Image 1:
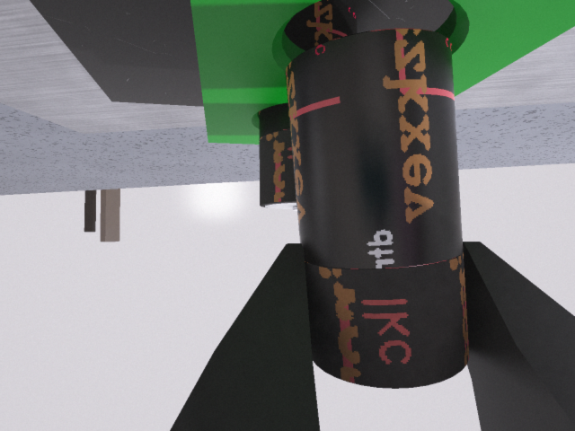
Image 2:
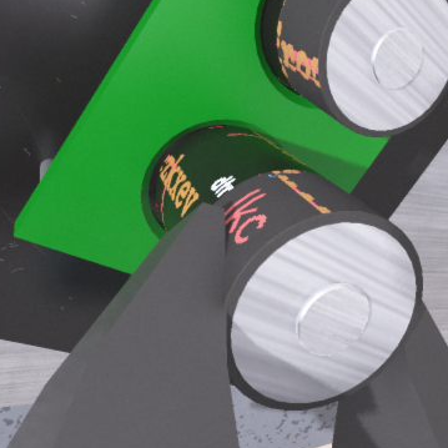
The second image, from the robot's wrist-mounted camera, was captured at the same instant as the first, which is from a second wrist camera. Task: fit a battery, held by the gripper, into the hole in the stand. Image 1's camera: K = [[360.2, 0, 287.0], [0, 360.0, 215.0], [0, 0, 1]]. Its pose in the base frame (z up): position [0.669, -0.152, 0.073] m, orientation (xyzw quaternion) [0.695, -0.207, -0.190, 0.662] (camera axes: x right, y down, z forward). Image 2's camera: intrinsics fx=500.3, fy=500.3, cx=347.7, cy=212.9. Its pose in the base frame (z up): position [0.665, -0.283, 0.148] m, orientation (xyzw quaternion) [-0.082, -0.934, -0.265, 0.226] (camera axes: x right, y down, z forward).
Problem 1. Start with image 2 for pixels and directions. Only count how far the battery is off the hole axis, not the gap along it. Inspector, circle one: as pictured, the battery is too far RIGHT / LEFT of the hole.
Right
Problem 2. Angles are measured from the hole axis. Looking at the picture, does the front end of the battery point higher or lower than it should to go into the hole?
lower
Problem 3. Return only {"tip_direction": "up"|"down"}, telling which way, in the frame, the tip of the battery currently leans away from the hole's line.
{"tip_direction": "down"}
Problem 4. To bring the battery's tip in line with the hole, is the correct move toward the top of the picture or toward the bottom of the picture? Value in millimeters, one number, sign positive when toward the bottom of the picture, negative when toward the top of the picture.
1.2
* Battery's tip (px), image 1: [364, 63]
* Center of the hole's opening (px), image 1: [365, 50]
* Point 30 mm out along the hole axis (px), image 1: [368, 196]
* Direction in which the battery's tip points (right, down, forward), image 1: [-0.09, -0.99, -0.06]
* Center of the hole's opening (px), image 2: [221, 192]
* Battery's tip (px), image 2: [226, 191]
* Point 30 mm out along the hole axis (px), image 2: [262, 254]
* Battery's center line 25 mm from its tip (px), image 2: [256, 228]
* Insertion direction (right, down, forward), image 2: [-0.47, -0.46, 0.76]
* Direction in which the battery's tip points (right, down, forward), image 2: [-0.45, -0.34, 0.82]
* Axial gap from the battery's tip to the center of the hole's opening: 2.2 mm
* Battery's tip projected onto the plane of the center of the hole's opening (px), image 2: [223, 187]
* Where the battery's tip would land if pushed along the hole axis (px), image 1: [364, 53]
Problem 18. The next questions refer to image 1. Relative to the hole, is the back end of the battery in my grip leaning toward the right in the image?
Yes
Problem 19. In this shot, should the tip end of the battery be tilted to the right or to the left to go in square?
It should be tilted to the right.
